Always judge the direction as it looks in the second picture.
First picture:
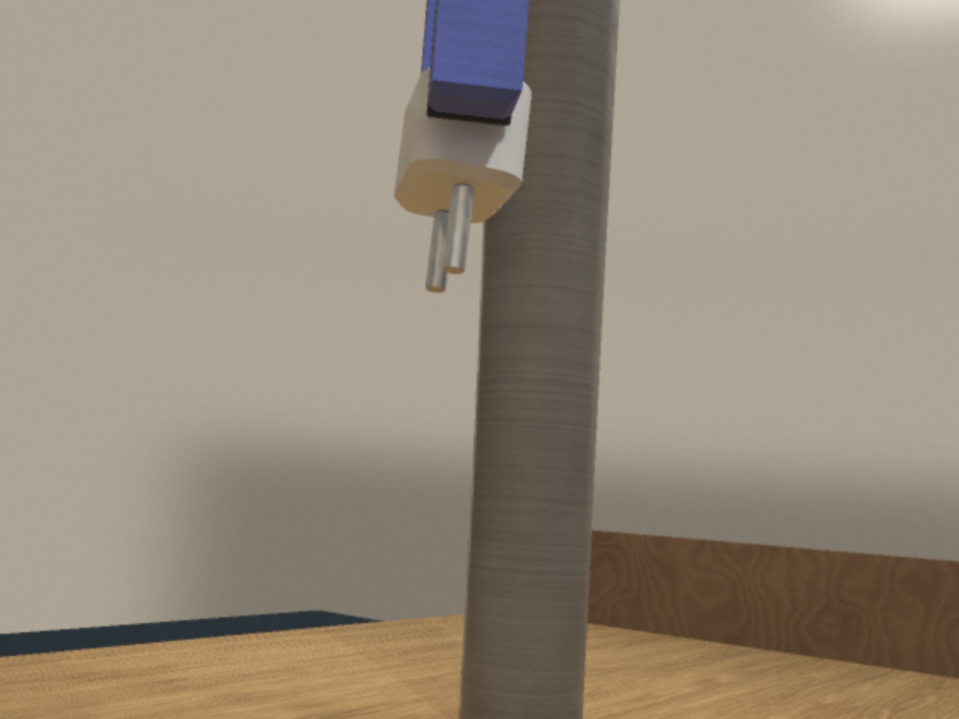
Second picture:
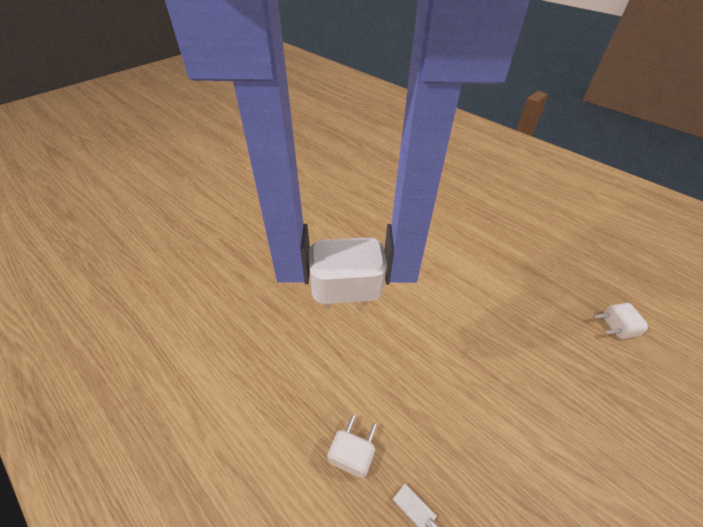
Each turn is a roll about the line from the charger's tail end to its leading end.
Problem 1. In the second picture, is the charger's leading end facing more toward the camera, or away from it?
away
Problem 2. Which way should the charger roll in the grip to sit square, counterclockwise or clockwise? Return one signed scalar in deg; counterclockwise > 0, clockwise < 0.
-6
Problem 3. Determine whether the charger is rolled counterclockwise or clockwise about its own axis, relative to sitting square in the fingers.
counterclockwise
